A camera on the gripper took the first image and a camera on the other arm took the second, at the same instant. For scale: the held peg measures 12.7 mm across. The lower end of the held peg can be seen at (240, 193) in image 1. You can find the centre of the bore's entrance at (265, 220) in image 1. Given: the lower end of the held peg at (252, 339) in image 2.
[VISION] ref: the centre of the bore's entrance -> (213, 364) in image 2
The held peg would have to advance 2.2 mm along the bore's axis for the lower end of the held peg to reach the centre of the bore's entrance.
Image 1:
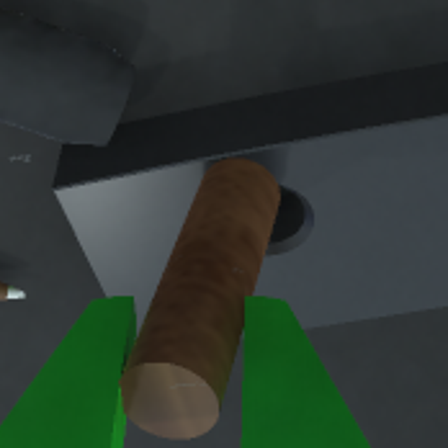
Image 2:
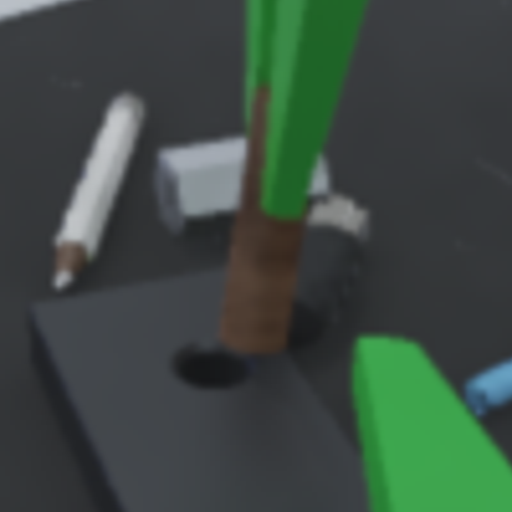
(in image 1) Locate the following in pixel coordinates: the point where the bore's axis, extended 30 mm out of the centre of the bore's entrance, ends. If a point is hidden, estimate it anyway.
(265, 362)

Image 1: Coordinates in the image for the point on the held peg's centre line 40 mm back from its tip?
(181, 362)

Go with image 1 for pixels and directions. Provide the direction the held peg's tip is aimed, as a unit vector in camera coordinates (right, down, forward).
[0.15, -0.62, 0.77]

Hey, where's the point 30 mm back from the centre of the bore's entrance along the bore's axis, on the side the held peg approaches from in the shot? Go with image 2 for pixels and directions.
(214, 222)

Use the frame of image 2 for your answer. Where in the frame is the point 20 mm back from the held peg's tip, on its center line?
(267, 239)

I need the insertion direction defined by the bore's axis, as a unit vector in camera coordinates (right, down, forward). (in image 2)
[0.02, 0.82, 0.58]

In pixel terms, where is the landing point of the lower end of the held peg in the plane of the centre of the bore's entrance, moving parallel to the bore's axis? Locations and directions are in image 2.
(251, 349)

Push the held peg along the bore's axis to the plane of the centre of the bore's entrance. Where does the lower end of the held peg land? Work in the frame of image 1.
(240, 183)

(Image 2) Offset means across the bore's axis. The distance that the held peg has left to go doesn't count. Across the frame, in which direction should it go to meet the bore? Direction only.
left

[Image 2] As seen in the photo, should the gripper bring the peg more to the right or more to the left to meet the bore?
It should bring it more to the left.

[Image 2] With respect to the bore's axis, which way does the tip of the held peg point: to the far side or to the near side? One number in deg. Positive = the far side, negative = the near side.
-11

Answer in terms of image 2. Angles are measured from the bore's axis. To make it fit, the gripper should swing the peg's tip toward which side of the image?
Right

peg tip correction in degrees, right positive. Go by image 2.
7

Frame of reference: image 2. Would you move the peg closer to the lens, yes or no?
Yes
